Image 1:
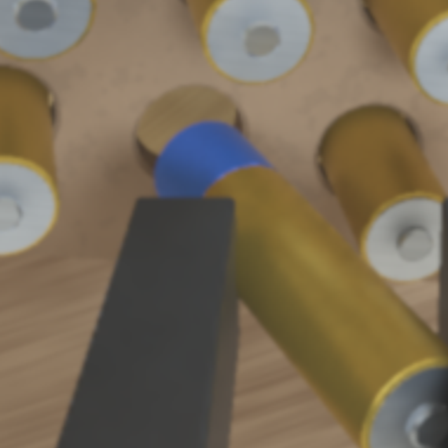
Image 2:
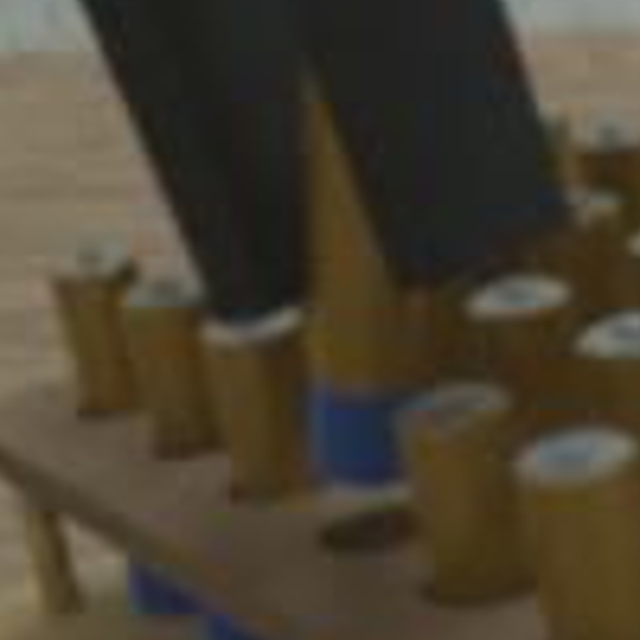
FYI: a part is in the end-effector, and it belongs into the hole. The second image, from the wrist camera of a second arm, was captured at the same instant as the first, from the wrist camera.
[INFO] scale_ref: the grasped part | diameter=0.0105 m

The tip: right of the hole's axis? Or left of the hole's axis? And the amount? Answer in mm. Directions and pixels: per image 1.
Right, 0.2 mm
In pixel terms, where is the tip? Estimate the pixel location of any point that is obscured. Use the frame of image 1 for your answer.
[201, 166]
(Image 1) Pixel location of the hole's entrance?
[191, 136]
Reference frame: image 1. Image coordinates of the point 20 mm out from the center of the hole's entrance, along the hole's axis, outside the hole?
[219, 239]
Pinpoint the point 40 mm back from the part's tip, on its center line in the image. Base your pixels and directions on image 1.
[397, 390]
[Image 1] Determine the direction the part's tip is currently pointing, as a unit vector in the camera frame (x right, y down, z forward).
[-0.47, -0.33, 0.82]
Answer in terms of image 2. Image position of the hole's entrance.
[380, 525]
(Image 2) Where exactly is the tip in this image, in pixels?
[369, 462]
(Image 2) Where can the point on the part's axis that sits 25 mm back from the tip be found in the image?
[365, 232]
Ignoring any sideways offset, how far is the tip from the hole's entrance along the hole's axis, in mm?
6.7 mm
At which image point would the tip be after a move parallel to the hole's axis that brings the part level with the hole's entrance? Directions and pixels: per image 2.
[383, 525]
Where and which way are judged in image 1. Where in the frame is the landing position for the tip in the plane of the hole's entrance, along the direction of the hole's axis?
[192, 134]
